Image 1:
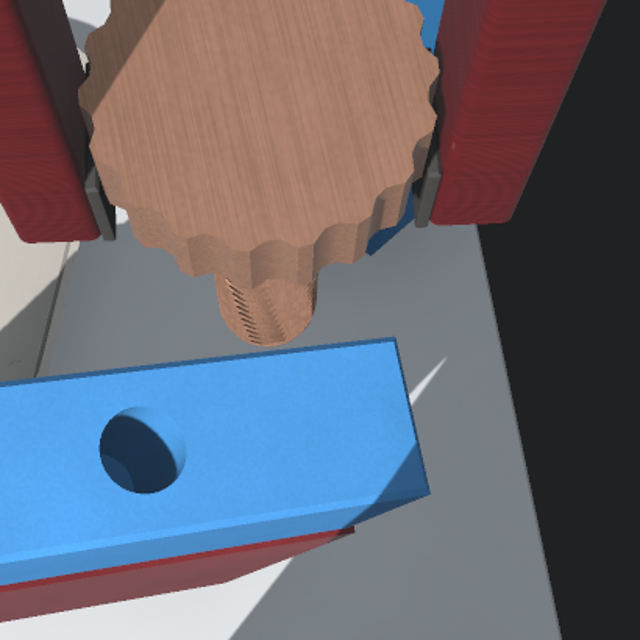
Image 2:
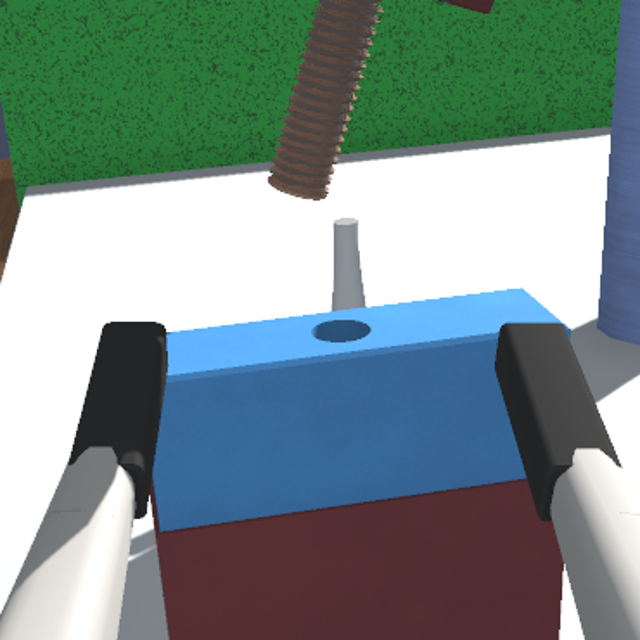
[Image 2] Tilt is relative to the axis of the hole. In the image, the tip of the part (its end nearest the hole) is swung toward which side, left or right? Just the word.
left
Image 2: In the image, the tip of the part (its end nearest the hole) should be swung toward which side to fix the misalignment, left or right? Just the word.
right
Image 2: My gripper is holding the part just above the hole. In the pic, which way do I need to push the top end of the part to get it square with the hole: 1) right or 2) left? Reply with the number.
2
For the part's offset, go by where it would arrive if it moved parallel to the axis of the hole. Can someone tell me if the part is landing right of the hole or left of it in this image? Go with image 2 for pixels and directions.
It's landing left of it.
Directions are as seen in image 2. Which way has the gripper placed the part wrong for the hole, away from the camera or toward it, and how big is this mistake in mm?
Toward the camera, 16 mm.
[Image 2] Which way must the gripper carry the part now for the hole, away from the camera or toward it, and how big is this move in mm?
Away from the camera, 16 mm.
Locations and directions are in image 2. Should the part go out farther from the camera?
Yes
